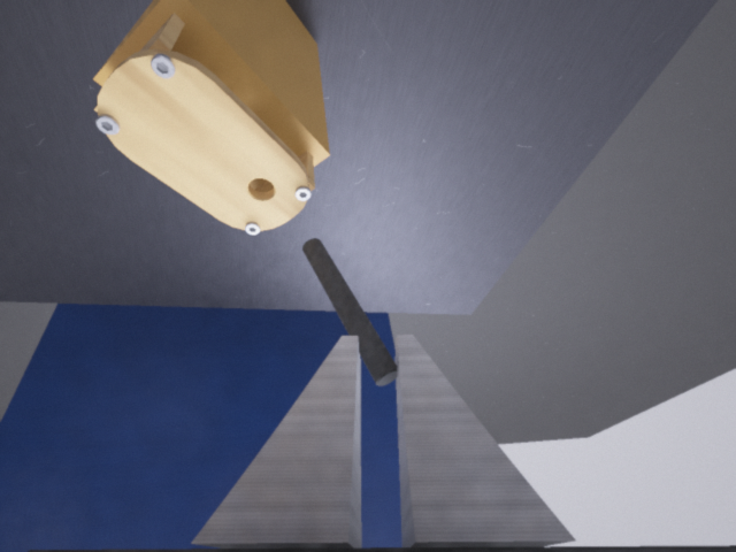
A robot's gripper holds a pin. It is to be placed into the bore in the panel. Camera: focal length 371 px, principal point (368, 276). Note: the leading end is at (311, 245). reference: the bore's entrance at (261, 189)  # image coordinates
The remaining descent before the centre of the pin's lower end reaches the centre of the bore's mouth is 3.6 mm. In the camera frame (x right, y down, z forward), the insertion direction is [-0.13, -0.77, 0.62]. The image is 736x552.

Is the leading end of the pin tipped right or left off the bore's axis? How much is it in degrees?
19 deg left
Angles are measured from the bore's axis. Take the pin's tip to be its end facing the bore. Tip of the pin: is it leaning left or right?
Left.
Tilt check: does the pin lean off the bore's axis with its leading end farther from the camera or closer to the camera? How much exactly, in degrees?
4 deg farther
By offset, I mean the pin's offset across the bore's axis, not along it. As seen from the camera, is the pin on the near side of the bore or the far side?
far
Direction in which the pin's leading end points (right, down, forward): [-0.46, -0.68, 0.57]
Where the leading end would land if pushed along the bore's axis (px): (311, 238)
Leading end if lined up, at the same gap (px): (260, 197)
